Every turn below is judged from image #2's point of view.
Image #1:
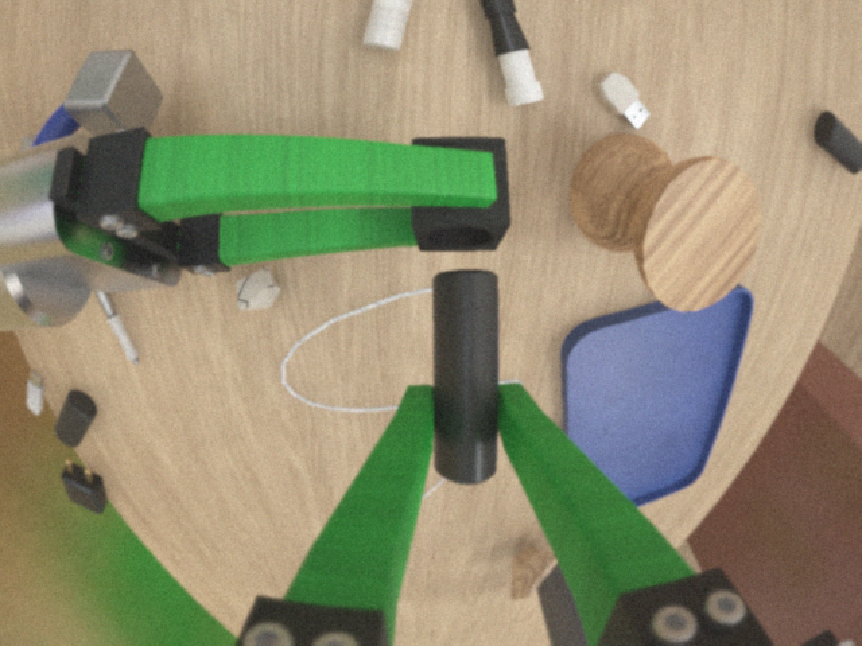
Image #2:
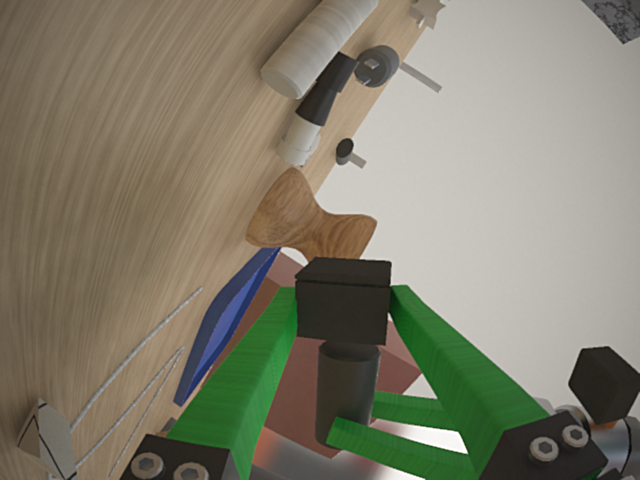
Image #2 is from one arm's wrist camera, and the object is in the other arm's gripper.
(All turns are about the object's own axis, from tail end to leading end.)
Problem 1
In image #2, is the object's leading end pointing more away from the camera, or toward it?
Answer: toward

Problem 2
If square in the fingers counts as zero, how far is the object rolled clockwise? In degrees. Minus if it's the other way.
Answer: -4.5
